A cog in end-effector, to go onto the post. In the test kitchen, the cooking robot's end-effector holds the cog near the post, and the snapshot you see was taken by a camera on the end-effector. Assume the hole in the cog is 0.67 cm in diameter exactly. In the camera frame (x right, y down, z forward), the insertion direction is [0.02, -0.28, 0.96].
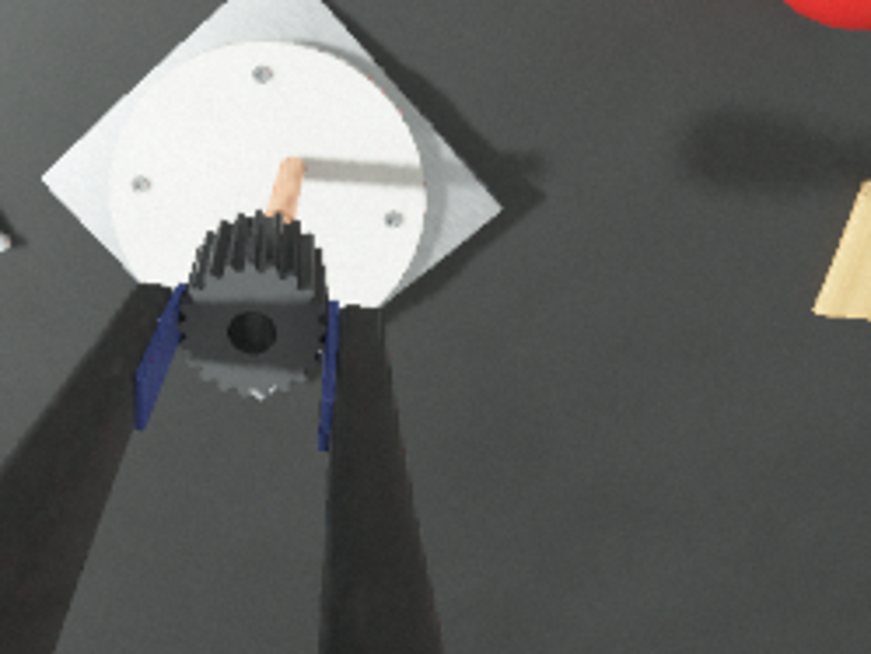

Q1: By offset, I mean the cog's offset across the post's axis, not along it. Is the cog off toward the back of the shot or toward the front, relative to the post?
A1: Toward the front

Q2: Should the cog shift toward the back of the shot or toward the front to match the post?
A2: Toward the back

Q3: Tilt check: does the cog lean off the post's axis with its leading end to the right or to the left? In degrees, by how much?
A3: 3° left
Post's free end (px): (277,226)
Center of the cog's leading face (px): (260,270)
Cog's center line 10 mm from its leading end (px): (256,300)
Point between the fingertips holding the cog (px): (256,313)
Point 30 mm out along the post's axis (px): (263,284)
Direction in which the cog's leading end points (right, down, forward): [-0.02, -0.35, 0.94]
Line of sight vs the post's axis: 19°
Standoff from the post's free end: 40 mm
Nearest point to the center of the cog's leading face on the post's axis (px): (257,309)
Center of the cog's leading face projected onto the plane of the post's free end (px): (280,194)
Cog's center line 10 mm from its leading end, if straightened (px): (253,296)
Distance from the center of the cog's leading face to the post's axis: 6 mm
